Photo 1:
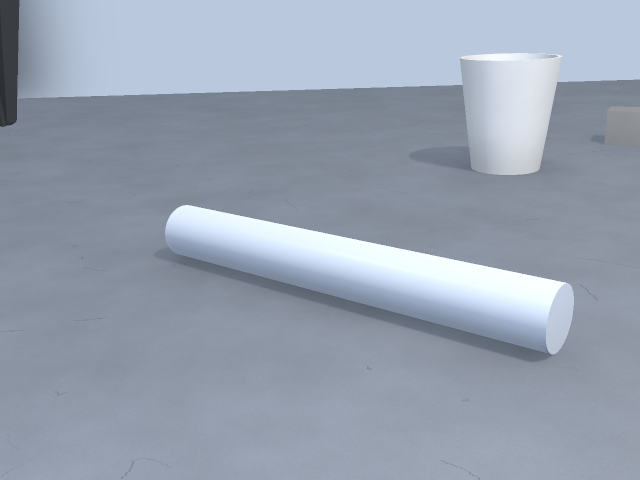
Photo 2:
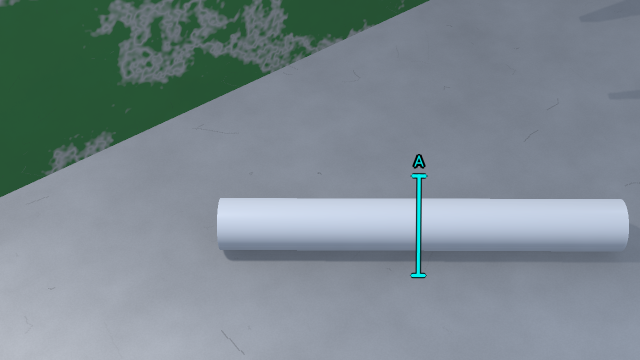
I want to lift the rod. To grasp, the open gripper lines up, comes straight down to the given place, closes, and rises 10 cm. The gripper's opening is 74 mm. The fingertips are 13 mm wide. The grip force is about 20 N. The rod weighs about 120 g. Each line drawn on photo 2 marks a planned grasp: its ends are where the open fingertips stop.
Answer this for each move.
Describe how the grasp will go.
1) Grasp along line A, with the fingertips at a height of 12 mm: It's held firmly, and lifts cleanly.
